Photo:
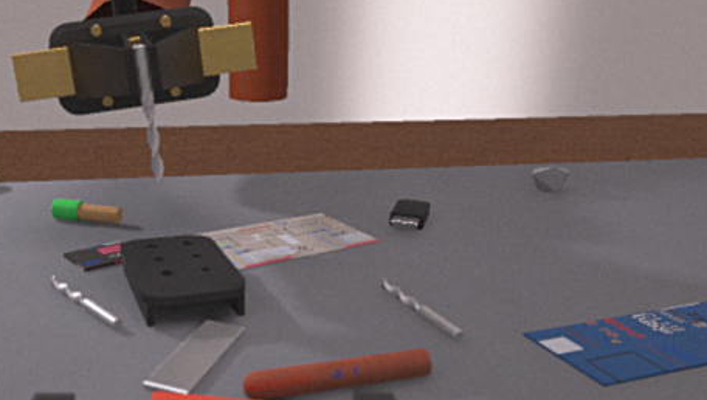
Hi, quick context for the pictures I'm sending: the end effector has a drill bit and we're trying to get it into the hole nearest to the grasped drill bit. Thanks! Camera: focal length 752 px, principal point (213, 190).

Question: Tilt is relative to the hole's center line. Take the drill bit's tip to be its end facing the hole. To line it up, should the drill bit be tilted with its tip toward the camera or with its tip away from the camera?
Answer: Tilt it 3° with its tip away from the camera.
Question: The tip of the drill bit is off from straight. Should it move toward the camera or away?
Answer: away
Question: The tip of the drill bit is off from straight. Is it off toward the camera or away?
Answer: toward
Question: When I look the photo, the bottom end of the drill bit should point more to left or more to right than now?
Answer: left
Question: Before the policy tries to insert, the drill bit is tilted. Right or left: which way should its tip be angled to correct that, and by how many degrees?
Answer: Left, 7 degrees
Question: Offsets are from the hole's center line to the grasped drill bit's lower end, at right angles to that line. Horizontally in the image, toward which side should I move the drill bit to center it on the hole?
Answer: The right.
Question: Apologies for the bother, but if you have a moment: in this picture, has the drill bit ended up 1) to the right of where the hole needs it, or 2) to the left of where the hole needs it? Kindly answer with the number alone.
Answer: 2
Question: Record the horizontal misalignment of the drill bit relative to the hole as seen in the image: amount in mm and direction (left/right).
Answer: 2.6 mm left
